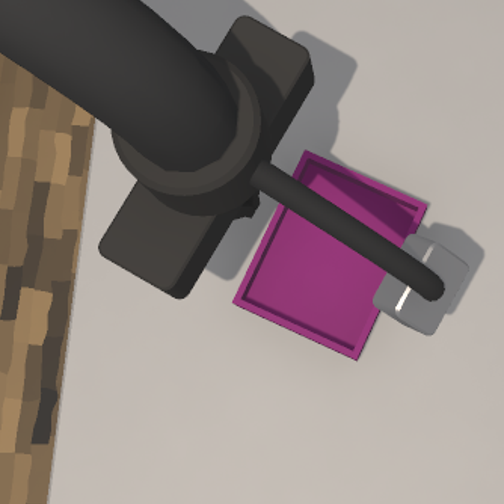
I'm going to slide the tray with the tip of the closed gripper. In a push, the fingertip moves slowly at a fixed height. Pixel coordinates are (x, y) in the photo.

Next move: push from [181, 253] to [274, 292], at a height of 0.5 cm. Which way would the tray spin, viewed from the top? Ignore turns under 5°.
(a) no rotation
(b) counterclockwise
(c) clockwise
b
